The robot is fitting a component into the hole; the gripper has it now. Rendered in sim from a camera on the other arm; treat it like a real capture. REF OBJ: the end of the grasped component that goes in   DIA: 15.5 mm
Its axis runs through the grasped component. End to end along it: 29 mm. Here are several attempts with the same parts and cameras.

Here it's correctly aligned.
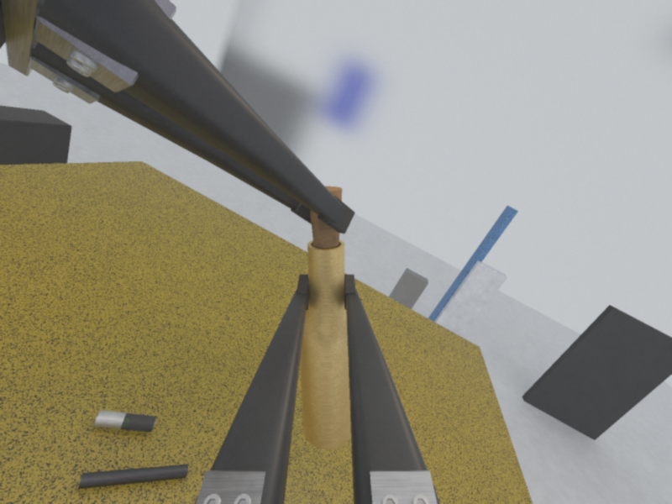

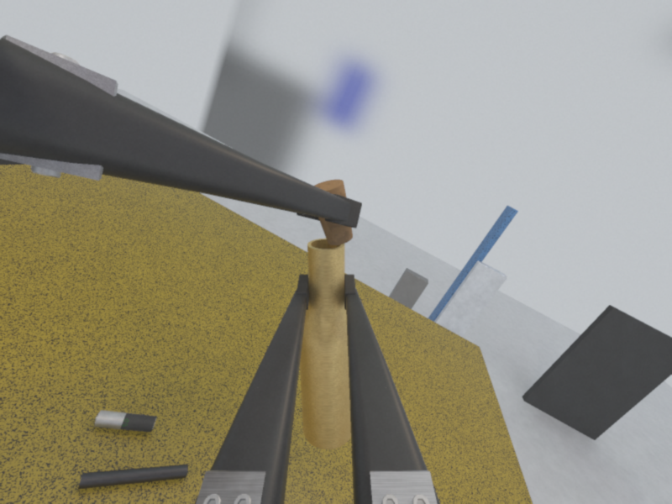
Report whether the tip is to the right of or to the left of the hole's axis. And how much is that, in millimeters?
7.3 mm right

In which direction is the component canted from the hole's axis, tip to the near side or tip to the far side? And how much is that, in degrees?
8° to the far side

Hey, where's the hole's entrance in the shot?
(326, 243)

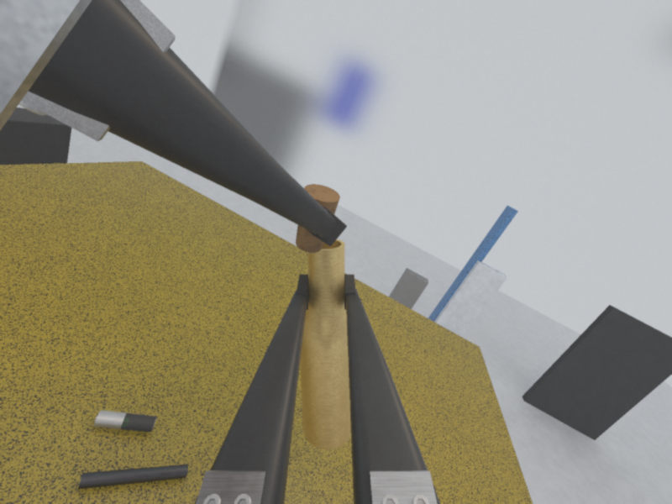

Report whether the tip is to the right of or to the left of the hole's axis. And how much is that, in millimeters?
8.8 mm left

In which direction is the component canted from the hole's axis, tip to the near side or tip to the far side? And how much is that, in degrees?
16° to the far side

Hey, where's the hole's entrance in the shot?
(326, 243)

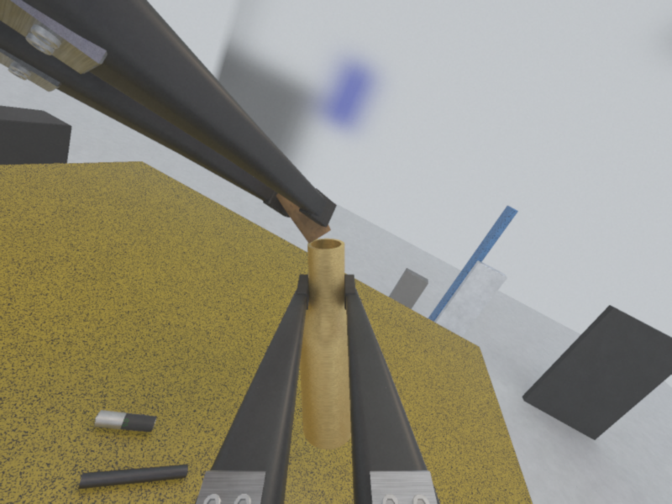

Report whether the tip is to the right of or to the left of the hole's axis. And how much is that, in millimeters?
3.1 mm left

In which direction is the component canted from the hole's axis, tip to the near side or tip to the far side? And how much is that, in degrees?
14° to the near side

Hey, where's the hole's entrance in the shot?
(326, 243)

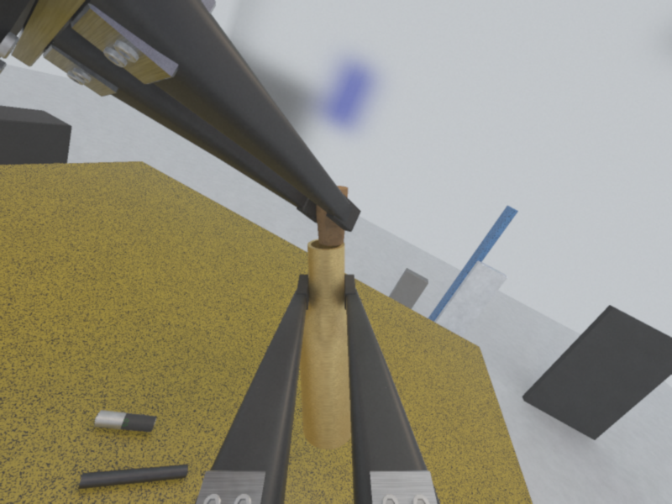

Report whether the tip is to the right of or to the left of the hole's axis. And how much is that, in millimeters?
2.7 mm right

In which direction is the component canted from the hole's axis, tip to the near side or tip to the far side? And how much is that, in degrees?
1° to the near side

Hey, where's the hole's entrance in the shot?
(326, 243)

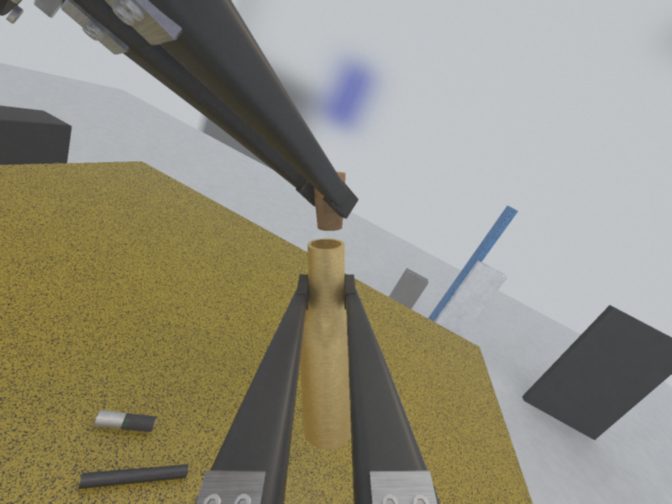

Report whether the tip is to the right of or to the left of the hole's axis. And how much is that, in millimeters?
2.0 mm right

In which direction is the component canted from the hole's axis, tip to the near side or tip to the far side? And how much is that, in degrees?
0°

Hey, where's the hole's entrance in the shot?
(326, 243)
